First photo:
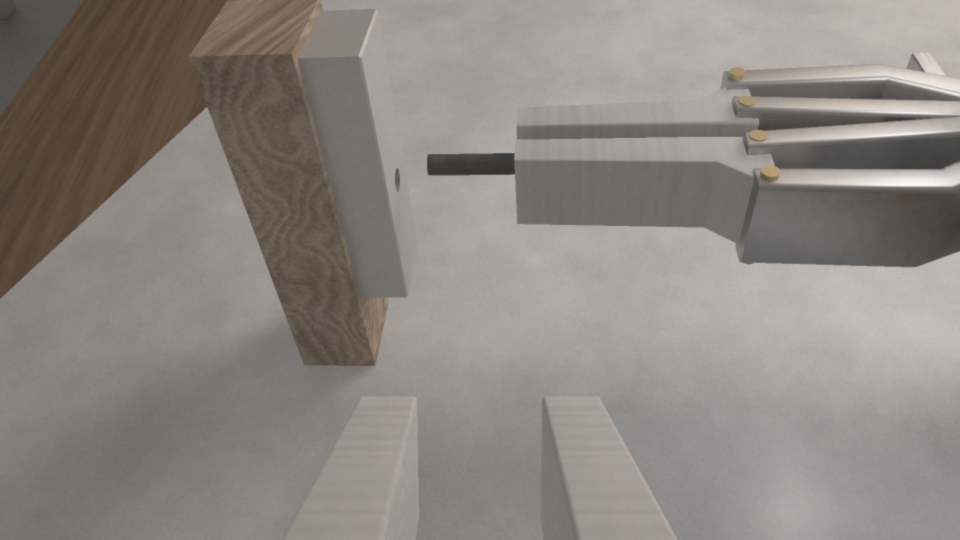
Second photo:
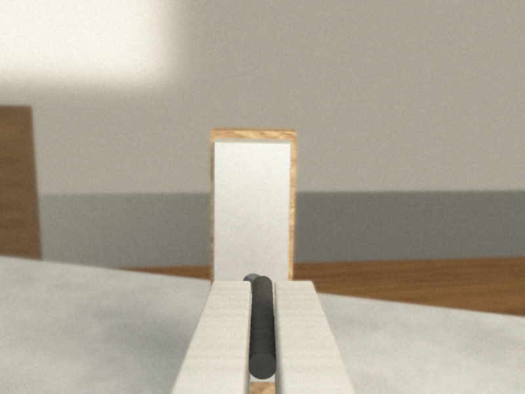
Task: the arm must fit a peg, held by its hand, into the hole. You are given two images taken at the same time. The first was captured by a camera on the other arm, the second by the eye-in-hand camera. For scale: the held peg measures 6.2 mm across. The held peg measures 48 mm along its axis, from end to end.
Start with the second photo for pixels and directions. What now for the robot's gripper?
Move the peg 3 mm to the left and 3 mm away from the viewer. Then guide it straight in.
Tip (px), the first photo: x=428, y=164
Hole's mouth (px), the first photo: x=397, y=180
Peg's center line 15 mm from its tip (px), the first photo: x=479, y=164
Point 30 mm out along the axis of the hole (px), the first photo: x=499, y=178
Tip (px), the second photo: x=262, y=285
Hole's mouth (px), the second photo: x=253, y=283
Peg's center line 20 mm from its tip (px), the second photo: x=262, y=311
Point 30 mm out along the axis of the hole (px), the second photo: x=251, y=323
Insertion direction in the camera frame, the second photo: [0.00, -0.18, 0.98]
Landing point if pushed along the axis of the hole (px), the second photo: x=262, y=275
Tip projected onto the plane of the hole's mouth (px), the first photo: x=397, y=165
